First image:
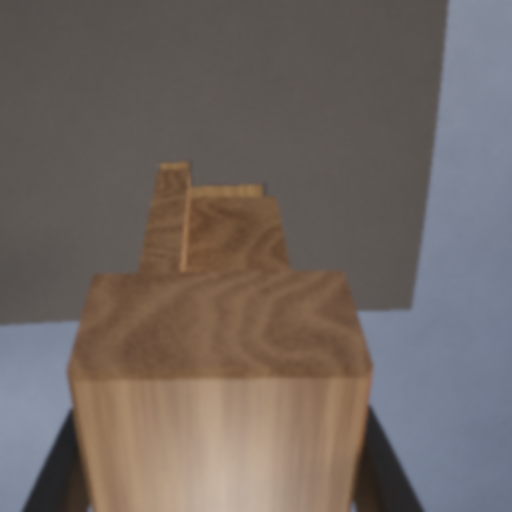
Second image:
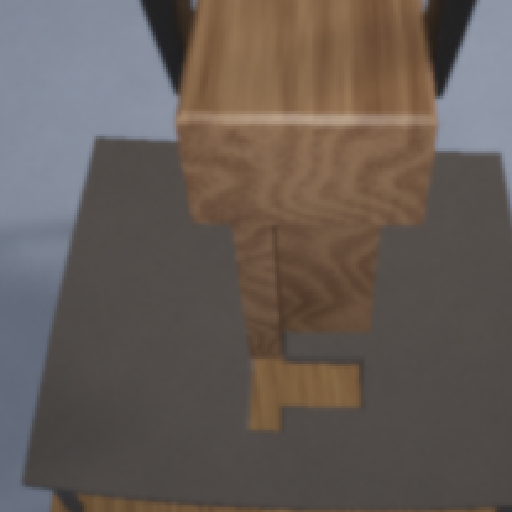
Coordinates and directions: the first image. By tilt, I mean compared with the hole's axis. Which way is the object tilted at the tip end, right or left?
Right
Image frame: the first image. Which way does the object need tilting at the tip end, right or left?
Left
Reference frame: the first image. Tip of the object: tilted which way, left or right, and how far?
3° to the right
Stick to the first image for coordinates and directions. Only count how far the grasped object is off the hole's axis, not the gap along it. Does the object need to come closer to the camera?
No.
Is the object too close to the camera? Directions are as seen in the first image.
Yes.
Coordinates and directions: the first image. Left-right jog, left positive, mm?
1.0 mm
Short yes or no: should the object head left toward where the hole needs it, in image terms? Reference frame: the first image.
Yes
